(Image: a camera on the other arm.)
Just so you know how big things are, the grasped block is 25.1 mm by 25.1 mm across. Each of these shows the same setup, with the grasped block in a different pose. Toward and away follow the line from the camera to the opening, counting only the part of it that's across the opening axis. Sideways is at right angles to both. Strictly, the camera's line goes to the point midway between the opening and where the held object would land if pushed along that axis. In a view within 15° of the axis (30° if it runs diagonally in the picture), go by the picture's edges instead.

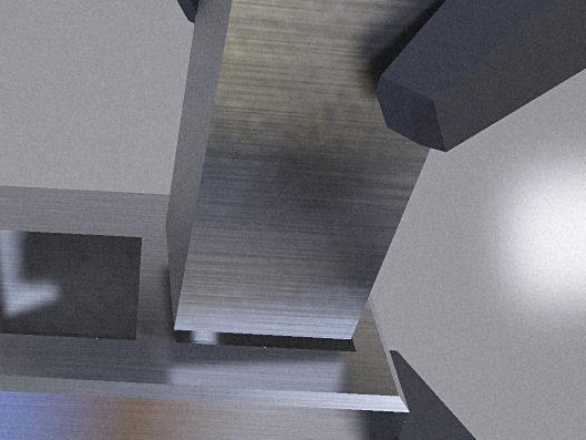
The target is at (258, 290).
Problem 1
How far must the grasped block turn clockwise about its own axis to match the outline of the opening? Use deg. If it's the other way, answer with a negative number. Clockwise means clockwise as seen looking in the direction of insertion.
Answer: +3.4

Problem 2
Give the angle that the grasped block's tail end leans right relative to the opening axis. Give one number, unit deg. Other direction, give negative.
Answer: +3.4

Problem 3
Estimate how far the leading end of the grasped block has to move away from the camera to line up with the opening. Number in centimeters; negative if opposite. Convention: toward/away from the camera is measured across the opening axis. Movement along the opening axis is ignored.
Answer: +0.1

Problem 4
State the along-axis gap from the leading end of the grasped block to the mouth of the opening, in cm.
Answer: 0.3 cm

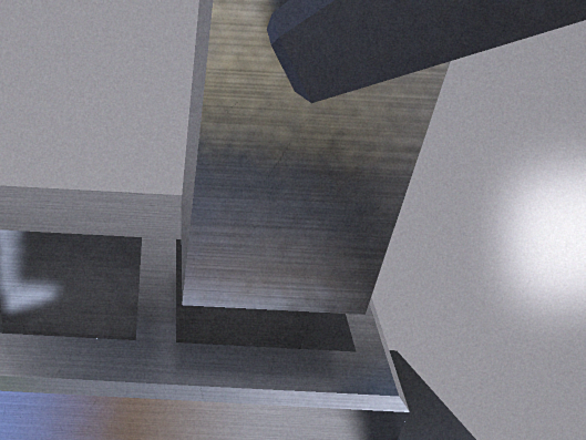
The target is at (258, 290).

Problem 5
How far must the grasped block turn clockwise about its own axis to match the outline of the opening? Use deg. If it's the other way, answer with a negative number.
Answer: 0.0

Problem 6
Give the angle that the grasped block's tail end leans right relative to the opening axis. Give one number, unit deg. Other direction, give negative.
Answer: 0.0

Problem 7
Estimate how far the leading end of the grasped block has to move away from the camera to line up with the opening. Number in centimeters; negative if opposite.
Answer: 0.0

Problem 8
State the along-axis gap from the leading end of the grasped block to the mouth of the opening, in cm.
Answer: 0.7 cm

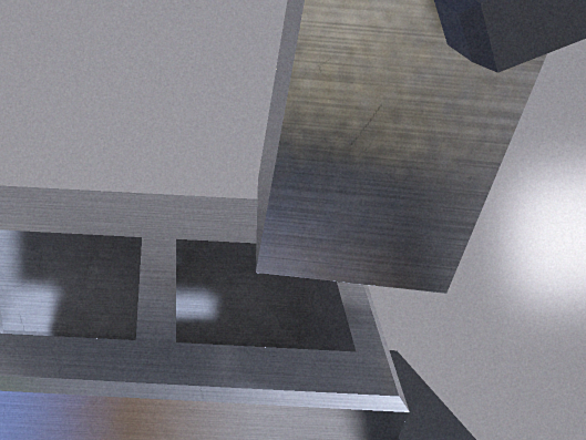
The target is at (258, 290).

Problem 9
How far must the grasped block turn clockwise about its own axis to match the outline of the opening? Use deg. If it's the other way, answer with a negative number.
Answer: -5.8

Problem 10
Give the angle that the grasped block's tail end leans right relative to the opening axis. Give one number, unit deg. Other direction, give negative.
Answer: -0.3

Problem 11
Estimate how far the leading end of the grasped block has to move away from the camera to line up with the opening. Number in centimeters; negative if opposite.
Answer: -0.3

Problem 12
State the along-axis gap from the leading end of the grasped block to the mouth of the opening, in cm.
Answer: 1.1 cm

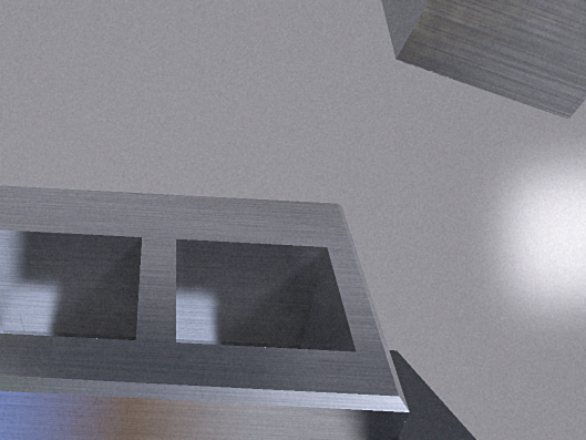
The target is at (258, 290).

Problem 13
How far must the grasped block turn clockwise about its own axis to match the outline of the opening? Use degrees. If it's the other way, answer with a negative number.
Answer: -4.4

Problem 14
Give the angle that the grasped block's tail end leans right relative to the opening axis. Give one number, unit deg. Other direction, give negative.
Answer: +14.7

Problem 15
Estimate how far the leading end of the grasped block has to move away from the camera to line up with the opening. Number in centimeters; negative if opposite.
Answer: -2.4

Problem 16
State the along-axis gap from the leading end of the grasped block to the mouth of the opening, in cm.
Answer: 3.3 cm
